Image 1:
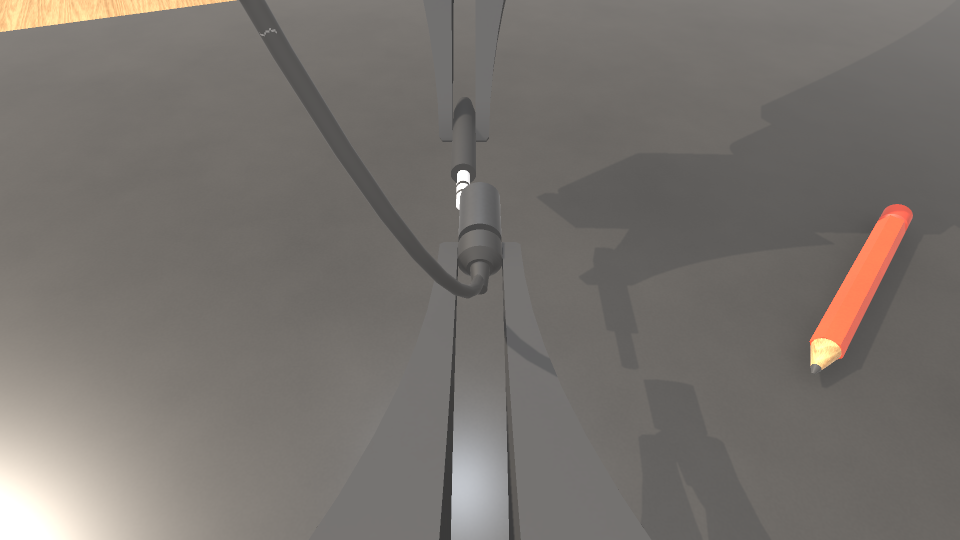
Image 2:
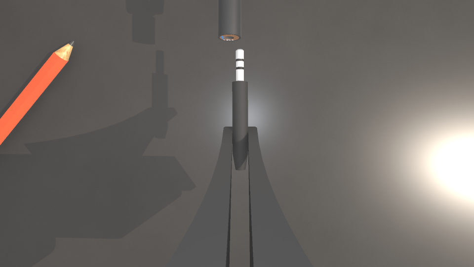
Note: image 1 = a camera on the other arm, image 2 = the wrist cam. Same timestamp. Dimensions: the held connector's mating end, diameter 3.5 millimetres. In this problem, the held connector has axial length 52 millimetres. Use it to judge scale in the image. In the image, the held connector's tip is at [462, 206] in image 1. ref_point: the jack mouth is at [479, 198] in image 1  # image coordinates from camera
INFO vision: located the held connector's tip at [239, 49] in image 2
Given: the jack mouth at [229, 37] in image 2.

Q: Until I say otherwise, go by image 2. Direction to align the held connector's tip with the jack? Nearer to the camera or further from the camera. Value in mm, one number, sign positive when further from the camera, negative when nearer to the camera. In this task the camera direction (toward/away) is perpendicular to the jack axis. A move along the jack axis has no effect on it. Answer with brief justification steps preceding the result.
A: Image 2: tip at [239, 49], jack at [229, 37]
Image 1: tip at [462, 206], jack at [479, 198]
Let g be the gap along the axis, d the offset away from image 2's camera, and s the offset to the right in image 2
s ≈ 4.5 mm
In image 2 it looks 4.9 mm out along the axis: 0.96 g + 0.29 d - 0.01 s = 4.9
In image 1 it looks -2.2 mm out along the axis: 0.62 g - 0.79 d - 0.02 s = -2.2
Solving: g = 3.5 mm, d = 5.4 mm
Answer: -5.4
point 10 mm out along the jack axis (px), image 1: [479, 173]
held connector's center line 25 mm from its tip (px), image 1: [463, 151]
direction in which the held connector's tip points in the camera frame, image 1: [0.01, 0.71, -0.70]
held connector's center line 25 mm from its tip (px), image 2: [240, 107]
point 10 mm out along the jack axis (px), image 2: [229, 61]
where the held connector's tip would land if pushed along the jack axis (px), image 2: [239, 41]
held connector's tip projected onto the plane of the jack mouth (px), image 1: [462, 215]
